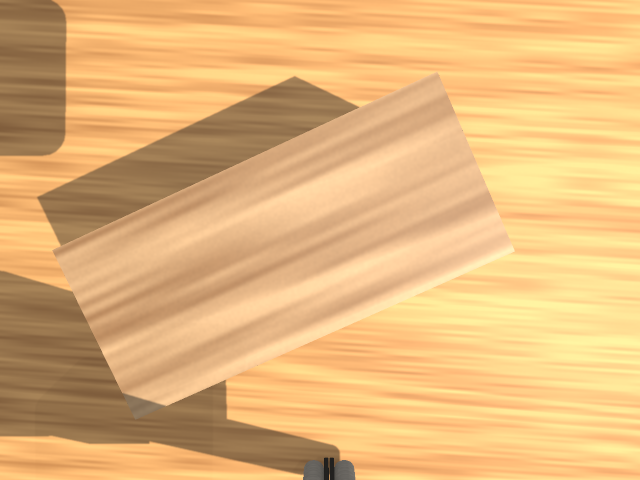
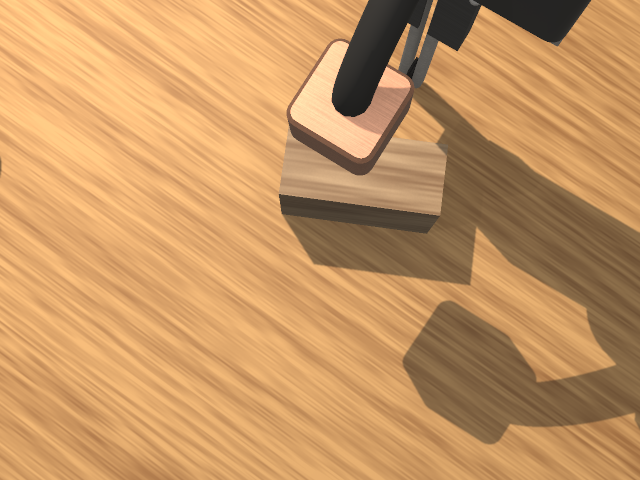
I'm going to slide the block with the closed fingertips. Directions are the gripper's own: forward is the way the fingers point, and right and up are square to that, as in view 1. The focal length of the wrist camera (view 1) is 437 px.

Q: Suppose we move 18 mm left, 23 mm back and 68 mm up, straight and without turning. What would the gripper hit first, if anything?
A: The block
